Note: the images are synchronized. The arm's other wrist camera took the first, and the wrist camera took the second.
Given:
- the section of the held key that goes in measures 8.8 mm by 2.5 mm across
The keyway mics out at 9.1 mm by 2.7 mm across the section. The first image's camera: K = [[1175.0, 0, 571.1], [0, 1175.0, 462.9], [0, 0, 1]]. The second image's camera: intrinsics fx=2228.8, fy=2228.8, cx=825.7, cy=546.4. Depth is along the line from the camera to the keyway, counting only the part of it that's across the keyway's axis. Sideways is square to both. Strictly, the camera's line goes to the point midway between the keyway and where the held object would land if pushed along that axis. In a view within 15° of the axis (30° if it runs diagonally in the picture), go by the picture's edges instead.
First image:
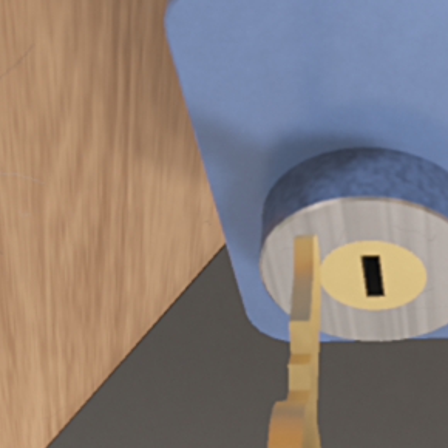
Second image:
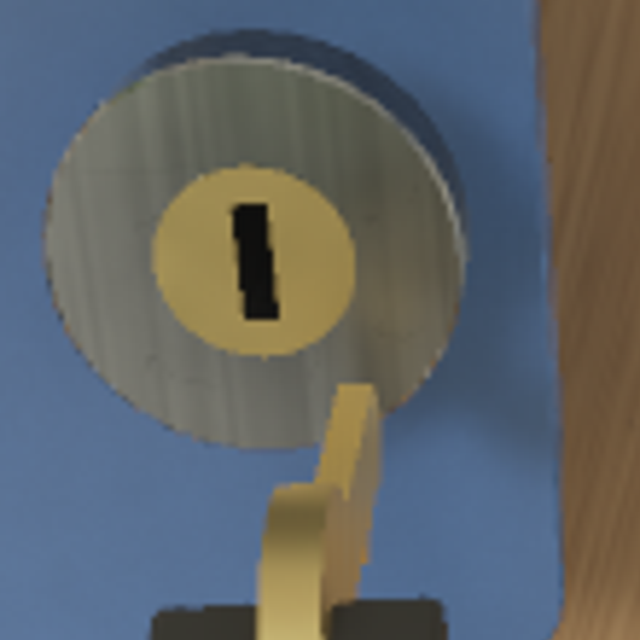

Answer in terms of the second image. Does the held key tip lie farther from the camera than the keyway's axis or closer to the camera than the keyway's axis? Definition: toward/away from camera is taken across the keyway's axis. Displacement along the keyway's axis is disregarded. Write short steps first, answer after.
The second image: tip at [364, 423], keyway at [255, 263]
The first image: tip at [307, 241], keyway at [373, 276]
Let g be the gap along the axis, d the offset away from the second image's camera, and s the offset to the right in the second image
s ≈ 11.0 mm
In the second image it looks 8.1 mm out along the axis: 0.33 g + 0.94 d - 0.09 s = 8.1
In the first image it looks -4.2 mm out along the axis: 0.77 g - 0.62 d - 0.17 s = -4.2
Solving: g = 3.7 mm, d = 8.4 mm
So: farther
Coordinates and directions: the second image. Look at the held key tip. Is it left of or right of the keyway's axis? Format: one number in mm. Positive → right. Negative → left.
11.0
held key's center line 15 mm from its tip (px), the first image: [304, 334]
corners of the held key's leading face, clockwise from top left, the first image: [296, 234], [316, 234], [318, 247], [299, 248]
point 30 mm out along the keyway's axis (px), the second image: [195, 411]
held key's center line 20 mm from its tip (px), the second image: [340, 533]
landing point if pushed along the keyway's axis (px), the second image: [368, 405]
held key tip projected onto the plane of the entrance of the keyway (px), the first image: [308, 219]
